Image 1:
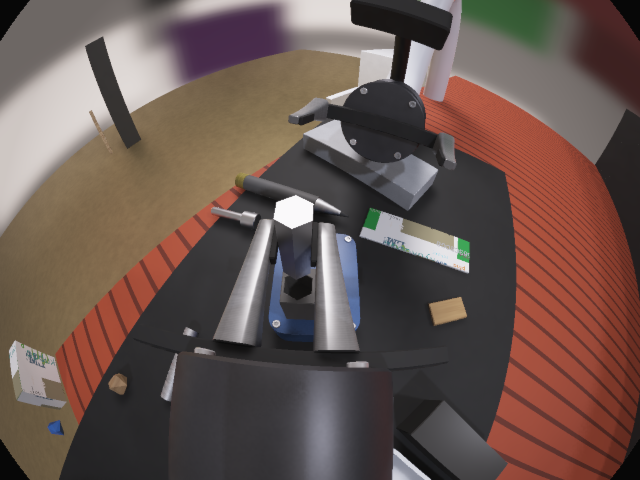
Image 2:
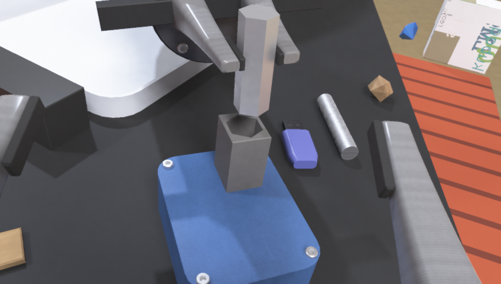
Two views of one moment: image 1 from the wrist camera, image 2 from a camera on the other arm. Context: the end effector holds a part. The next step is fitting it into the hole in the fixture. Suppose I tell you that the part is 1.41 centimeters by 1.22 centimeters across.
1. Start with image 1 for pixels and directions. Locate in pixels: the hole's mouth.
[298, 285]
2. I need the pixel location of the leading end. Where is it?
[297, 265]
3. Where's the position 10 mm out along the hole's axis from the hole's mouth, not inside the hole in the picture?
[296, 276]
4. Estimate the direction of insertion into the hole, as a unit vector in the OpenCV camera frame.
[0.00, 0.57, 0.82]
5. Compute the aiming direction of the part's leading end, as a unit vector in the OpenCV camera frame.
[-0.05, 0.55, 0.83]
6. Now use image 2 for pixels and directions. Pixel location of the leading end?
[251, 106]
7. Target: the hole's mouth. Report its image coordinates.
[244, 125]
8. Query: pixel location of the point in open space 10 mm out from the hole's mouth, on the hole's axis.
[247, 105]
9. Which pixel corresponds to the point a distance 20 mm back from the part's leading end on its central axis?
[254, 61]
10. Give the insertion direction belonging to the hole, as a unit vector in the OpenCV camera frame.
[-0.12, 0.77, 0.63]
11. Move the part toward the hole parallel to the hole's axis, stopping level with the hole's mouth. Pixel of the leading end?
[247, 131]
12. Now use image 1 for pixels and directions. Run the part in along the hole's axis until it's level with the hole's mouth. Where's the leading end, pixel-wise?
[299, 277]
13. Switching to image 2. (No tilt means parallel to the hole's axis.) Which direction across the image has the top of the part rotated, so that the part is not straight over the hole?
Left
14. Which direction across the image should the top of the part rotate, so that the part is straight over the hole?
Right
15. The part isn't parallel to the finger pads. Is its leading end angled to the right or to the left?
Left
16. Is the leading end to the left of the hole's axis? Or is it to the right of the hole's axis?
Right
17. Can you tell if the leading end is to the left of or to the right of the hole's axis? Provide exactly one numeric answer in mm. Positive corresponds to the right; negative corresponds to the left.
1.5
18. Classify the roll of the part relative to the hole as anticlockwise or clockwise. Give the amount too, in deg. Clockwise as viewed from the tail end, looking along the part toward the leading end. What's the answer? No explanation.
0 deg
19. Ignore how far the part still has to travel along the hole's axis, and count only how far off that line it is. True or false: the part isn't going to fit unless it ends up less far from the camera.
False
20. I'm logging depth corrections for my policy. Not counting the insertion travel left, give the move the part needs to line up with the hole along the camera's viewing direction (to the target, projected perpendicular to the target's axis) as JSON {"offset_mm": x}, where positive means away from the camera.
{"offset_mm": 3.9}
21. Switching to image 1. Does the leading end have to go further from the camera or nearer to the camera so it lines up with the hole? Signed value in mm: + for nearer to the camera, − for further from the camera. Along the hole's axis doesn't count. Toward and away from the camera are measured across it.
4.0
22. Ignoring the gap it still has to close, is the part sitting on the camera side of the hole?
No
